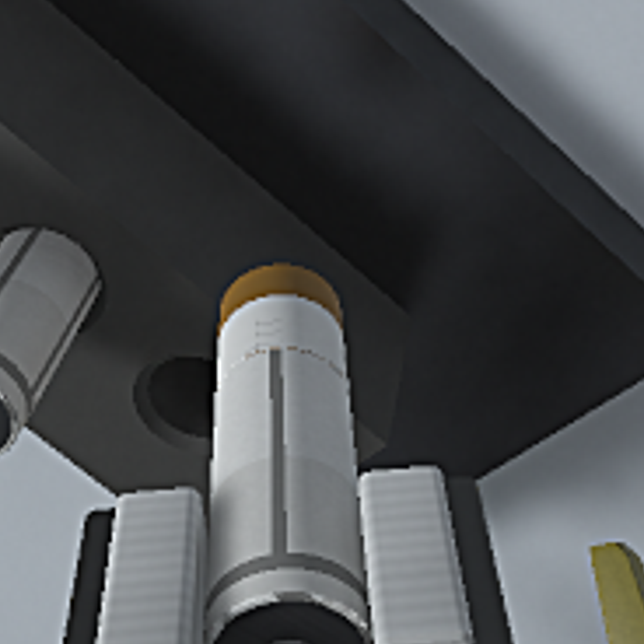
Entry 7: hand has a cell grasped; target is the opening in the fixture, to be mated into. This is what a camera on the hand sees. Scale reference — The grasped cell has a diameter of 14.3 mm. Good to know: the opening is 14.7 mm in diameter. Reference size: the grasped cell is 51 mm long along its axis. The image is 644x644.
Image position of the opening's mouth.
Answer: x=196, y=406
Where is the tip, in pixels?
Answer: x=280, y=313
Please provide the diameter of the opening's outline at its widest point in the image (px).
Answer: 108
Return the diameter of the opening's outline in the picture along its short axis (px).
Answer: 78
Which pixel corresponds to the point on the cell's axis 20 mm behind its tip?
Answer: x=283, y=423
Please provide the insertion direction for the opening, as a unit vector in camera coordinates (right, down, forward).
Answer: [0.19, -0.51, 0.84]
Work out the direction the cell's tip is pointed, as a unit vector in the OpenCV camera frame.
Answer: [-0.03, -0.46, 0.89]
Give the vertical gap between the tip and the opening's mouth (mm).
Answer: 8
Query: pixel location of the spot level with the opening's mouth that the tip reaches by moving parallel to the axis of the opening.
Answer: x=293, y=275
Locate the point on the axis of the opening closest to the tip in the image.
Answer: x=180, y=445
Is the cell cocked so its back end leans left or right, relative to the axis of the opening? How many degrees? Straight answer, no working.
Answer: 11° right
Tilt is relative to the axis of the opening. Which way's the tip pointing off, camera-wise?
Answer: Away from the camera.
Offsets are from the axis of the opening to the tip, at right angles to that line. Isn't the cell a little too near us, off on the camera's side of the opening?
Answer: Yes
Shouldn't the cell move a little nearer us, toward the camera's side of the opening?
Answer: No
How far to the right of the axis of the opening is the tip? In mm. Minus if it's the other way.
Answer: +6
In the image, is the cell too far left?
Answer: No
